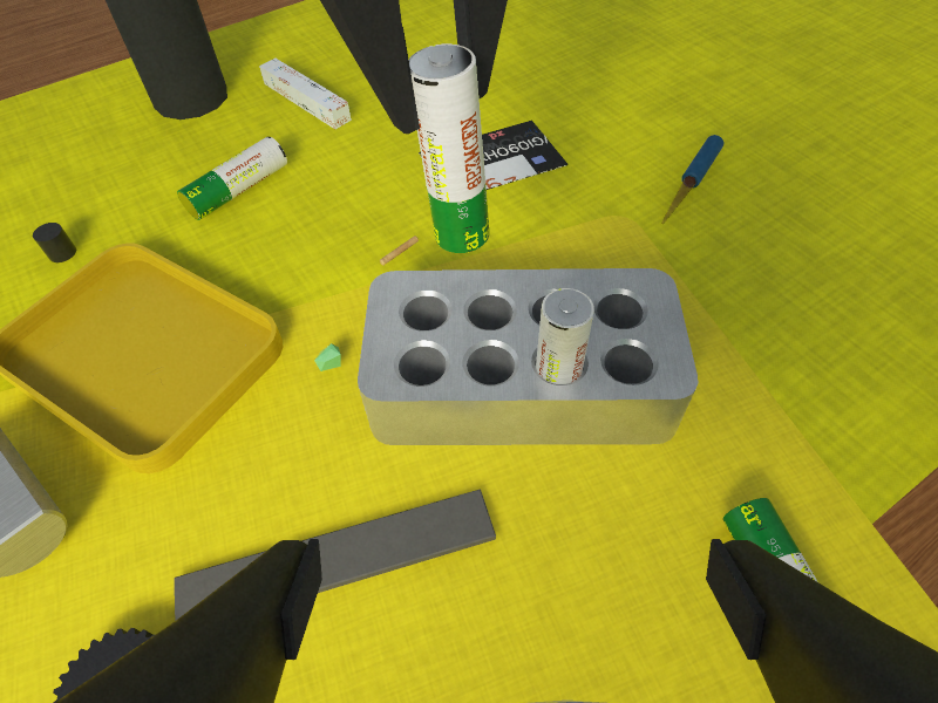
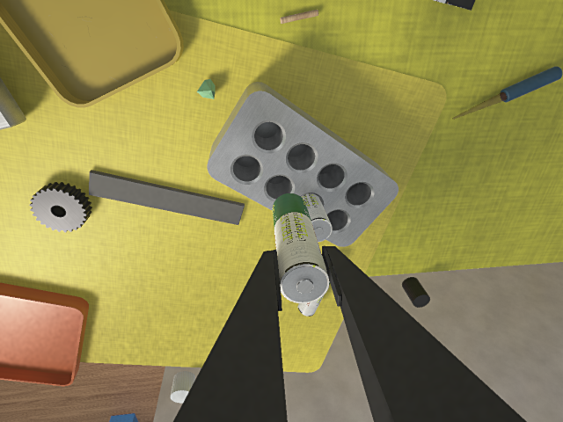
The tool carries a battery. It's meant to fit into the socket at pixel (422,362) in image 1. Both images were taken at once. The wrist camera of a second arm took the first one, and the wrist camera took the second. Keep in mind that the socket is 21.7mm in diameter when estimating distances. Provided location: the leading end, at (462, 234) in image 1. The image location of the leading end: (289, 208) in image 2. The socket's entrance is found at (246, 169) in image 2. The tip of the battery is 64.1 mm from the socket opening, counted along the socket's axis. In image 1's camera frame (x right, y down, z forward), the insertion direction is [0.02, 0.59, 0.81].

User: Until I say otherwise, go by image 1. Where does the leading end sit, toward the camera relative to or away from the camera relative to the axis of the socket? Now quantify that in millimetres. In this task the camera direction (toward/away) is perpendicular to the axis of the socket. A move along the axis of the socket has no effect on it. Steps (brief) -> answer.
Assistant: Image 1: leading end at (462, 234), socket at (422, 362)
Image 2: leading end at (289, 208), socket at (246, 169)
Let g be the gap along the axis, d the offset away from image 1's camera, and s the offset to the right in image 1
s ≈ 21.4 mm
In image 1 it looks 46.6 mm out along the axis: 0.58 g + 0.81 d - 0.05 s = 46.6
In image 2 it looks 24.1 mm out along the axis: 0.39 g - 0.81 d + 0.43 s = 24.1
Solving: g = 64.5 mm, d = 12.7 mm
=> Away, 12.7 mm
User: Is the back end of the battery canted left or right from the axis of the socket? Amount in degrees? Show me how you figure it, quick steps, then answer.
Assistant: Leading end at (462, 234)
50 mm back along its center line: (448, 119)
If it were straight, that would be at (457, 121)
The difference has a component of 8.9 px left
At about 3.09 px/mm, that's 8.9 / 3.09 = 2.9 mm
Its back end leans asin(2.9 / 50) = 3° that way, so its leading end points right
=> Left, 3°
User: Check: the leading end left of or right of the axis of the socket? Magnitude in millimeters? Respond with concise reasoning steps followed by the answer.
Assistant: Leading end at (462, 234), socket at (422, 362)
Gap along the axis ≈ 64.1 mm
Pushed straight in, it lands at (467, 336)
Its miss has a component of 47.1 px right
Scale that way ≈ 2.19 px/mm
Offset = 47.1 / 2.19 = 21.5 mm
=> Right, 21.5 mm
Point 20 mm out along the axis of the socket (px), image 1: (418, 335)
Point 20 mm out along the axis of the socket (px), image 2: (247, 180)
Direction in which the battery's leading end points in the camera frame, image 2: [-0.07, -0.46, 0.88]
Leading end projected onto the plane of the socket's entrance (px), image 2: (278, 167)
